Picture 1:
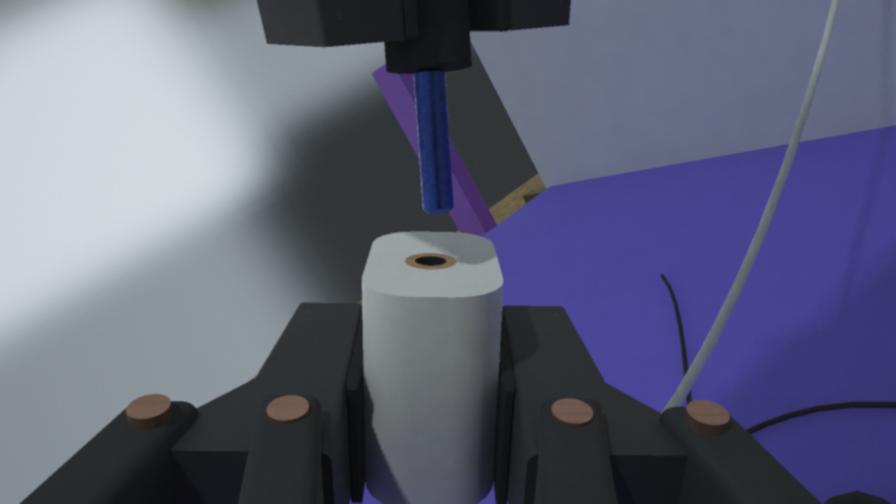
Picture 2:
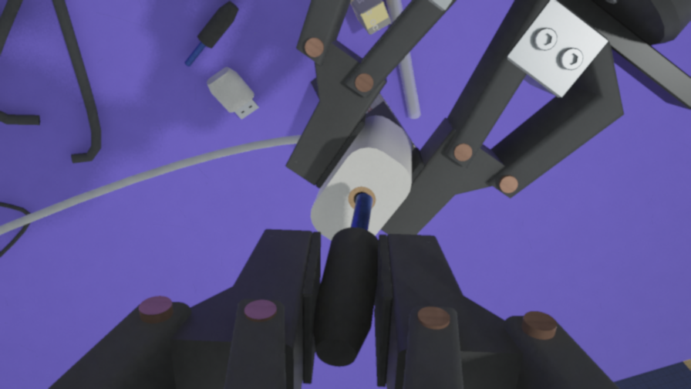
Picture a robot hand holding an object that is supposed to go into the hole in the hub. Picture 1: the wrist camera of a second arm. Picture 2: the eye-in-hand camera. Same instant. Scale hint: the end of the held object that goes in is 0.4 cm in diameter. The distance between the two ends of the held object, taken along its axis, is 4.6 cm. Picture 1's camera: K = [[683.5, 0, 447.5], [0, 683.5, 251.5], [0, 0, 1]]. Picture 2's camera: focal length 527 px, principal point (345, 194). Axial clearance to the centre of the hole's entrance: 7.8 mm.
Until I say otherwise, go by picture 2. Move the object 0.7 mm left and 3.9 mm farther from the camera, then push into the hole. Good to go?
Not yet. Tilt the object's rear end 11 deg closer to the camera, pivoting on its leading end. Then make that move, and slide it straight in.
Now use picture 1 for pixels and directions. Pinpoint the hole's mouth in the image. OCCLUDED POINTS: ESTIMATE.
(430, 261)
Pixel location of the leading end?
(438, 212)
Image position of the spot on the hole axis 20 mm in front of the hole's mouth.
(433, 112)
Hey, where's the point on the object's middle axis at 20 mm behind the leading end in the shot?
(427, 51)
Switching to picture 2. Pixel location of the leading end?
(364, 198)
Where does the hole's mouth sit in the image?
(361, 199)
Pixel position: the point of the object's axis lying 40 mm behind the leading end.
(340, 327)
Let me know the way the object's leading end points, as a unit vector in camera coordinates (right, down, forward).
[0.14, -0.56, 0.82]
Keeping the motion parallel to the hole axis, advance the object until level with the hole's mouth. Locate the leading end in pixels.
(367, 186)
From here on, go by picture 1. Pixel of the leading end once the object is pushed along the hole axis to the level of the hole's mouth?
(437, 270)
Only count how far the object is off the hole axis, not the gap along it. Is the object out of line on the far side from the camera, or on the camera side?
On the camera side, 3.8 mm.
